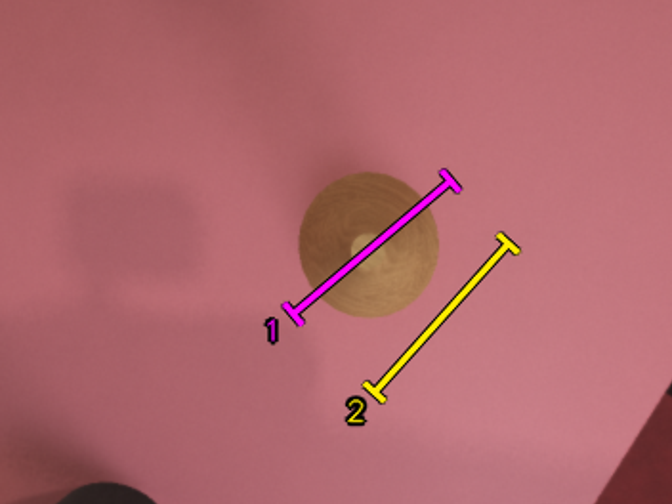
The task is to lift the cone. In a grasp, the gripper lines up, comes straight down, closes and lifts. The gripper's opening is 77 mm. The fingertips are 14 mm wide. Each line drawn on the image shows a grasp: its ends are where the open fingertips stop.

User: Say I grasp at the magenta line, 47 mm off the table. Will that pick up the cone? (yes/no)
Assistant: yes
